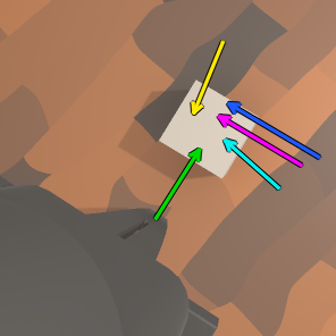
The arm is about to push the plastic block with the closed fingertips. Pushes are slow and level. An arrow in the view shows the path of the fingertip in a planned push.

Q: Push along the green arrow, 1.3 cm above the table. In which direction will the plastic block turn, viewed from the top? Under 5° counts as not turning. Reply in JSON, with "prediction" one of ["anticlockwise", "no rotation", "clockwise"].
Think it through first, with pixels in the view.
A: The push goes from [156, 218] to [199, 150].
In the view, it goes mostly up.
The center of mass is at [212, 130].
The push's line passes through the center of mass.
Pushing up, through the center of mass, slides it with almost no turn.
Answer: {"prediction": "no rotation"}
